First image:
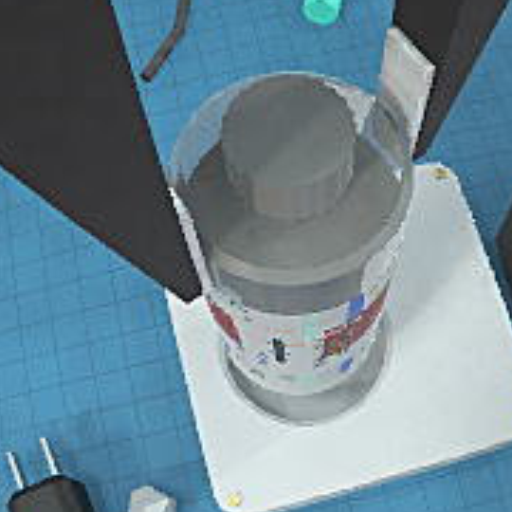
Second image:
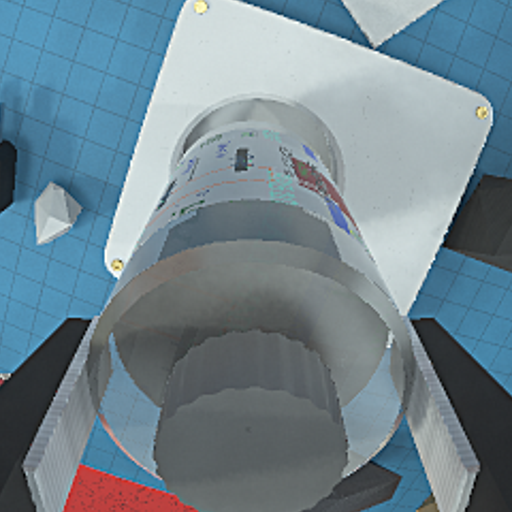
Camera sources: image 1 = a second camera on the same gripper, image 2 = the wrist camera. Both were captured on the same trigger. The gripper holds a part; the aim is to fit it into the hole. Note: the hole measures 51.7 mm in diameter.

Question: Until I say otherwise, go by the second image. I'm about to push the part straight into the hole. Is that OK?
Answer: Yes. It's lined up and straight, so push it straight in.
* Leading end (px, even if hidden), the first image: (298, 320)
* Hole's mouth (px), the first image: (305, 339)
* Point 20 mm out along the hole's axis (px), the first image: (304, 319)
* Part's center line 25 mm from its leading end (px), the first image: (296, 290)
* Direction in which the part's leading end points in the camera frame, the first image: [0.01, 0.27, 0.96]
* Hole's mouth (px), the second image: (257, 181)
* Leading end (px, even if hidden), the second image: (251, 199)
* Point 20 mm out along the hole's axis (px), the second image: (257, 200)
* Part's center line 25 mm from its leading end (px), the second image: (251, 231)
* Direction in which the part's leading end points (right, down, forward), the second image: [0.00, -0.20, 0.98]
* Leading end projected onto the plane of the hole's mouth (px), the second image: (251, 179)
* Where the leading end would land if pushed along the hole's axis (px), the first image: (299, 341)
